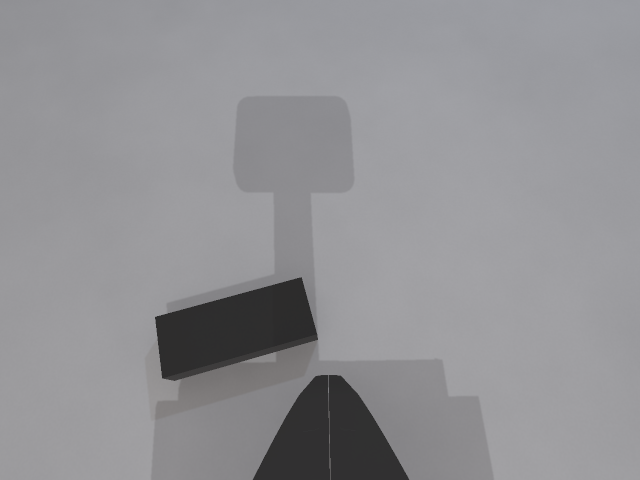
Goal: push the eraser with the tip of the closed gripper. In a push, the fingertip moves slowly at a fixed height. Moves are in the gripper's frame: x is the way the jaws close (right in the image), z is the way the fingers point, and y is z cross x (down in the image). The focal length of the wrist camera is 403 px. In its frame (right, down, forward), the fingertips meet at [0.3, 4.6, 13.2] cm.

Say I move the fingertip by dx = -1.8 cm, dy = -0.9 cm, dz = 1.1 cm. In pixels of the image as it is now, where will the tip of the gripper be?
[275, 334]

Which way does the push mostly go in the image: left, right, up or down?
left

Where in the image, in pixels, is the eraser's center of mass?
[238, 328]

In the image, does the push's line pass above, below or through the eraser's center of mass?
Above it

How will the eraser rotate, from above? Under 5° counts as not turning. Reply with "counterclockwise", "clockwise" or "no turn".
counterclockwise
